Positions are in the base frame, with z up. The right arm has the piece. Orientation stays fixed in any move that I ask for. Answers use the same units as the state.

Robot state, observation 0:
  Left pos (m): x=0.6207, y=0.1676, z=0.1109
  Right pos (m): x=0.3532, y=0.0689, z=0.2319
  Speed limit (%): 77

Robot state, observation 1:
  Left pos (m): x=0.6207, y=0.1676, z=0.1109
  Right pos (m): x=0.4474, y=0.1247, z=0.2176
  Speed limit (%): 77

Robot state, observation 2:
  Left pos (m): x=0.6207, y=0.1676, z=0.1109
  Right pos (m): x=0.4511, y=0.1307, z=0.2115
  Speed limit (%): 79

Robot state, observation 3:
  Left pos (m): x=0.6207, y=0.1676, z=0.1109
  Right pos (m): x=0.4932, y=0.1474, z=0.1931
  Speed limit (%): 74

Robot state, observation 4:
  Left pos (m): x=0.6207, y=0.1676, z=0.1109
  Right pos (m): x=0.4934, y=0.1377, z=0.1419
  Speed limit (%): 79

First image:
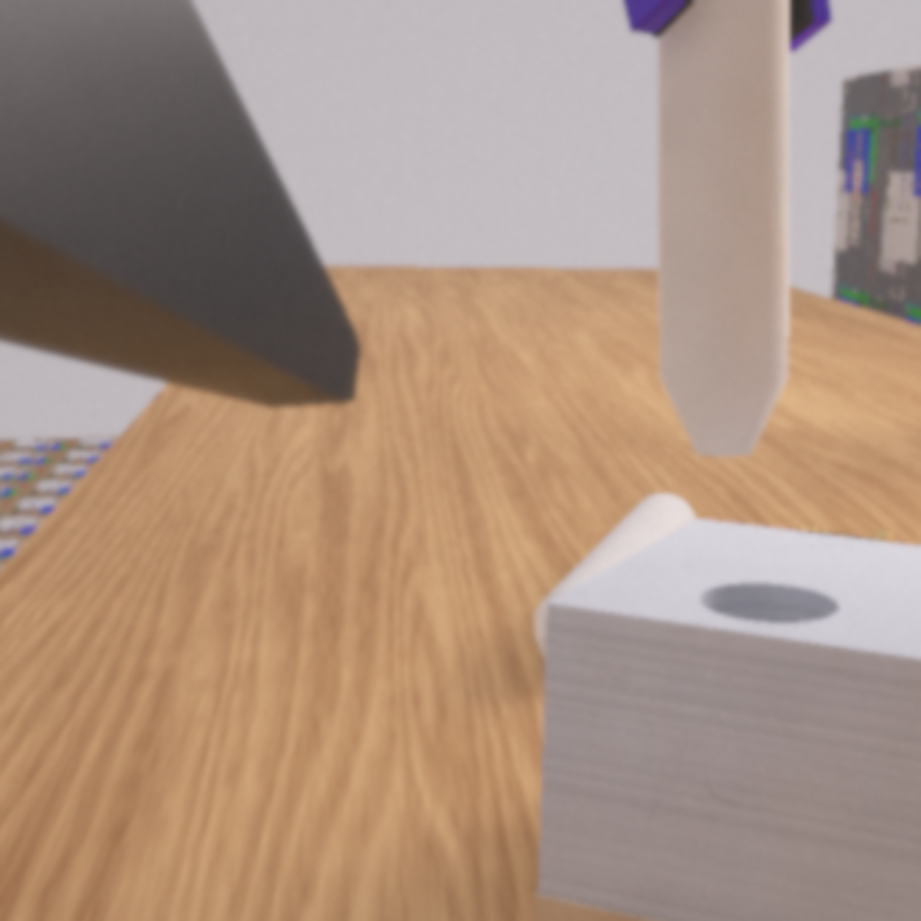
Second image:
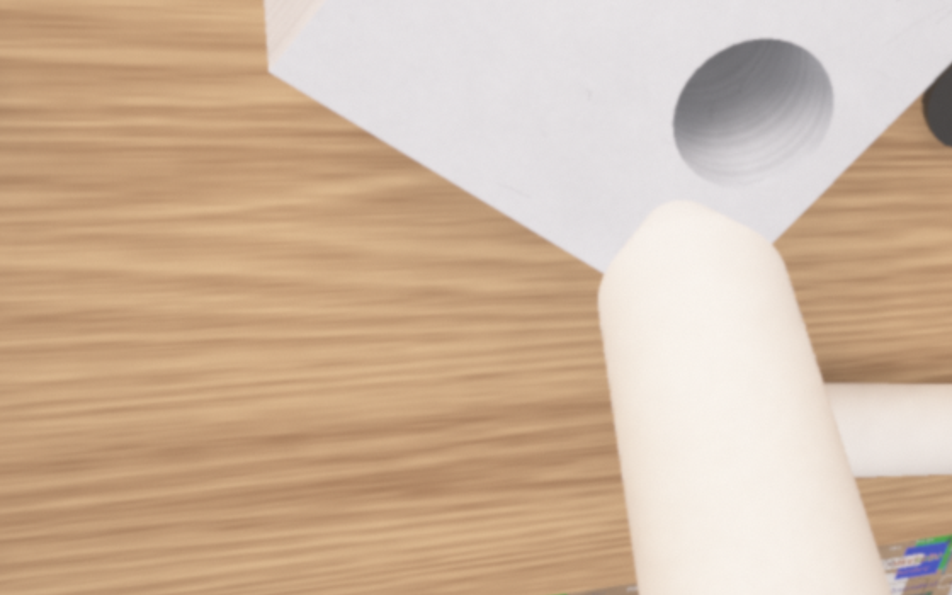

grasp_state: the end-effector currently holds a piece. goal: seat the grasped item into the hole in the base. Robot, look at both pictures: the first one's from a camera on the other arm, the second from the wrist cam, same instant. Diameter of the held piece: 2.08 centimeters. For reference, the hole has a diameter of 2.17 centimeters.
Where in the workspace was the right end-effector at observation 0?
x=0.3532, y=0.0689, z=0.2319
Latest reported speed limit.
79%
